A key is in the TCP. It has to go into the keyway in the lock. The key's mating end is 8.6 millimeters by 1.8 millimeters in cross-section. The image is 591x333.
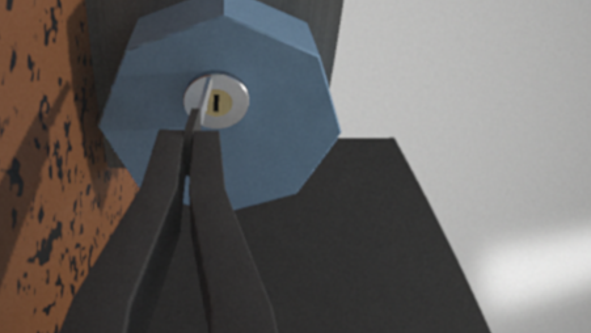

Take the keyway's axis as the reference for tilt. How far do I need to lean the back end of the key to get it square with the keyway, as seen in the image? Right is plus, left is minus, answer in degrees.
6.8°

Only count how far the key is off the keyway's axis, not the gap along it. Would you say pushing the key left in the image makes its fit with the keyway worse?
Yes

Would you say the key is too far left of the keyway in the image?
Yes

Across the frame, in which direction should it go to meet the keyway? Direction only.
right

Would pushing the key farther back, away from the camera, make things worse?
No

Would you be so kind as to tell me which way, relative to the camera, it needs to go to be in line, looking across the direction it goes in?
Away from the camera

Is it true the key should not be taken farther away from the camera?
No
